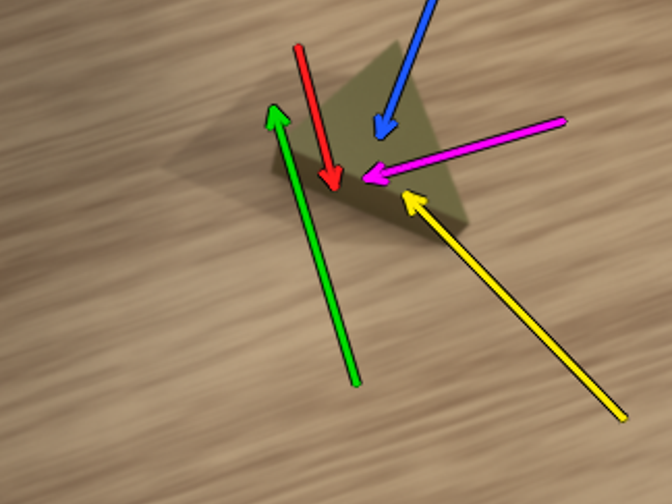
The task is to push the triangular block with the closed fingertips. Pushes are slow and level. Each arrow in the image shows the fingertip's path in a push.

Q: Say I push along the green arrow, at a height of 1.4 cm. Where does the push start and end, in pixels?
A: From (356, 383) to (273, 108)

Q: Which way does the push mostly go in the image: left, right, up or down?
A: up

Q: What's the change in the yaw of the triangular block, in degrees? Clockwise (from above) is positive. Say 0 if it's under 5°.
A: 35
